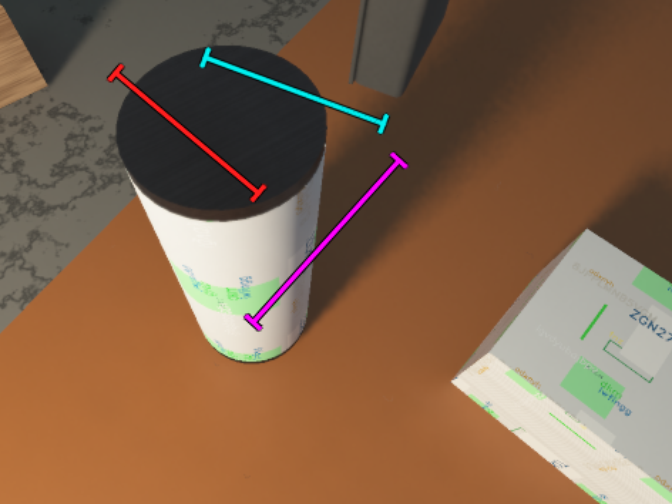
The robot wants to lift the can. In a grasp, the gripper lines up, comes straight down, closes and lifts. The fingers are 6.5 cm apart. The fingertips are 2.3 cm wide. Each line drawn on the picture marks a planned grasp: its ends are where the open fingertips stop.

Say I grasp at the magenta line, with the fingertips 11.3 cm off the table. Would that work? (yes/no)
no
